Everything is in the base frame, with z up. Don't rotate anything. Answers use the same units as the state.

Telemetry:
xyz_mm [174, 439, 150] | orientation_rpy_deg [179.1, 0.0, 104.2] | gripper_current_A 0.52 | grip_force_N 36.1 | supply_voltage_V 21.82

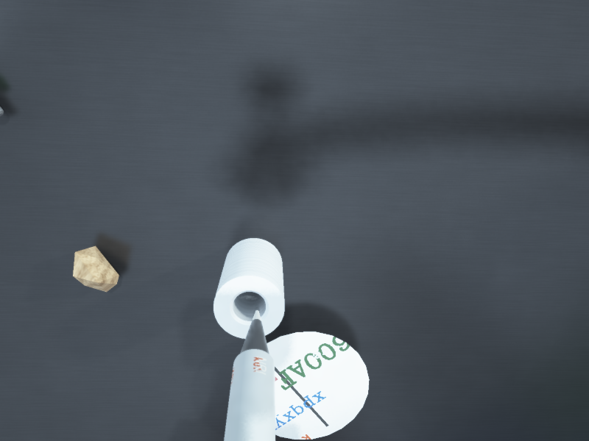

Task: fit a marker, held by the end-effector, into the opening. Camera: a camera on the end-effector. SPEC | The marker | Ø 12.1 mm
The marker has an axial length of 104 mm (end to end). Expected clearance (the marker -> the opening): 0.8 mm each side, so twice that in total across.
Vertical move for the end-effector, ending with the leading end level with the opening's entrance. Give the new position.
[174, 439, 129]
